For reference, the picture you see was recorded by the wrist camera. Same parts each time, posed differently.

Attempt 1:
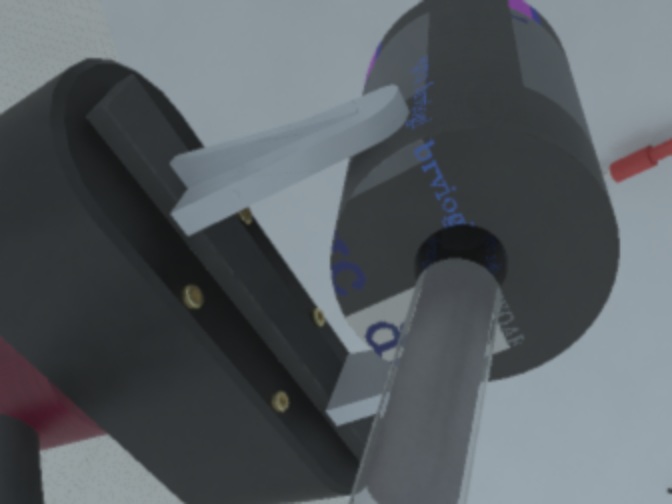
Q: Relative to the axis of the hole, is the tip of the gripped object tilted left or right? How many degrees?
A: 8 degrees right
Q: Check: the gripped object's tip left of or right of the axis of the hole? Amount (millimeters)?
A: 0.6 mm left
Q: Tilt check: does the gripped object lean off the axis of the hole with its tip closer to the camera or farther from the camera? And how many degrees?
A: 0 degrees
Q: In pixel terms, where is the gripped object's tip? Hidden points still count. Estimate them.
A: (458, 294)
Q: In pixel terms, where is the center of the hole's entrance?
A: (460, 267)
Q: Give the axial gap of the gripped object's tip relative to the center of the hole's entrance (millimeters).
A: 9.8

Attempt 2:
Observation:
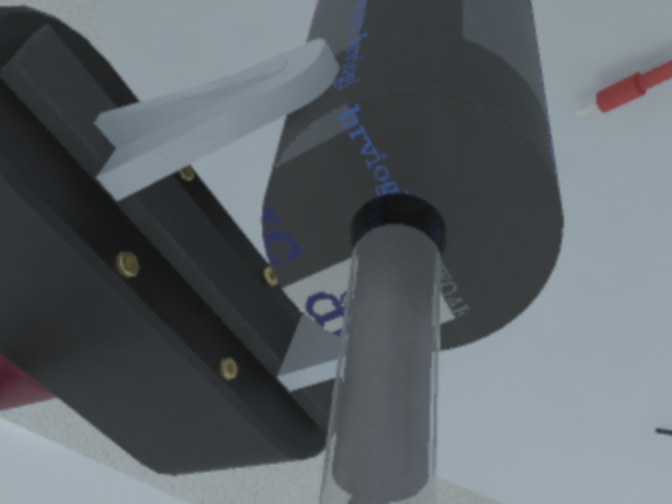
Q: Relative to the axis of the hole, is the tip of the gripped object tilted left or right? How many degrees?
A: 0 degrees
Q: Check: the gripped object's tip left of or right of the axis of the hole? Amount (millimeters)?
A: 0.0 mm
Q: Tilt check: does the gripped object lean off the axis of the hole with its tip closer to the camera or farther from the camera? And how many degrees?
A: 0 degrees
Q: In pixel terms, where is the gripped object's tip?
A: (396, 260)
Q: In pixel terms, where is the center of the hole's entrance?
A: (398, 237)
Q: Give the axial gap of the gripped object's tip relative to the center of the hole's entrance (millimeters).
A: 6.8
